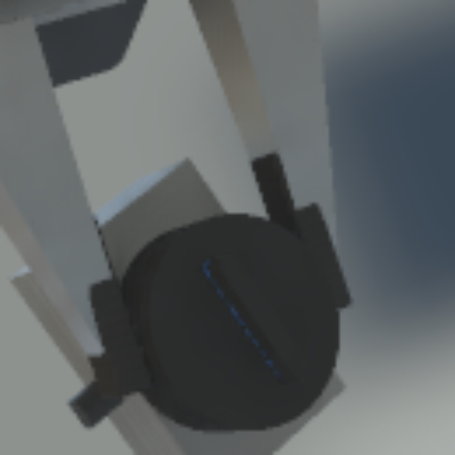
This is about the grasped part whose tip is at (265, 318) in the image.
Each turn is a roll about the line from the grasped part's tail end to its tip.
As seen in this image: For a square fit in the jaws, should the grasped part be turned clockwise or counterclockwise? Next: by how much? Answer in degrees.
Clockwise, 17°
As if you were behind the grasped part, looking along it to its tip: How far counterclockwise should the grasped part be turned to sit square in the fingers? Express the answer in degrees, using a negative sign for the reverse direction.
17
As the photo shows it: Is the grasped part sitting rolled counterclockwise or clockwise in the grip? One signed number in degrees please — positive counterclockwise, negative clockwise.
17
